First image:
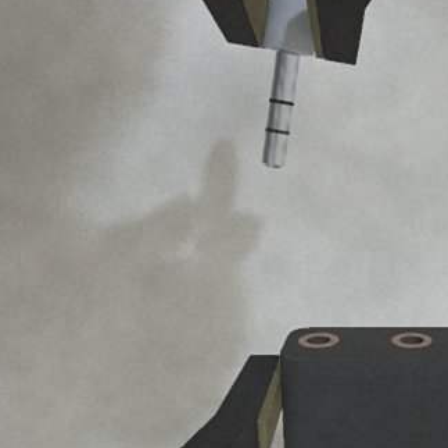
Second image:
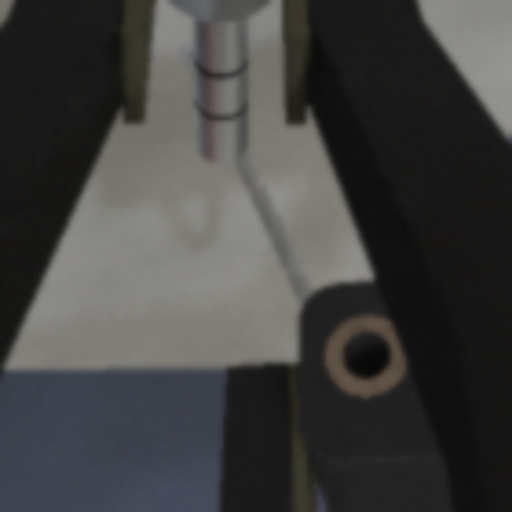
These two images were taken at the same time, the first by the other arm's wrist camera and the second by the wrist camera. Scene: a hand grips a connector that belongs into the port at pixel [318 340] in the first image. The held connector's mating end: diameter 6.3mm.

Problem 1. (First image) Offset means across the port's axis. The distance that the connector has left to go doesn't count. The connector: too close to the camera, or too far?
Too far
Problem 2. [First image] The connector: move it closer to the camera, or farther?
Closer
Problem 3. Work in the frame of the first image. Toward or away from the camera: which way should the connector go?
Toward the camera
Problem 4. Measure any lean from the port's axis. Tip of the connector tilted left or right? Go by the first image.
Left
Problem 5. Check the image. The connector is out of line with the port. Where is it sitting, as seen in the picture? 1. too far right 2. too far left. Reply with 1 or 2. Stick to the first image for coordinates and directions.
2
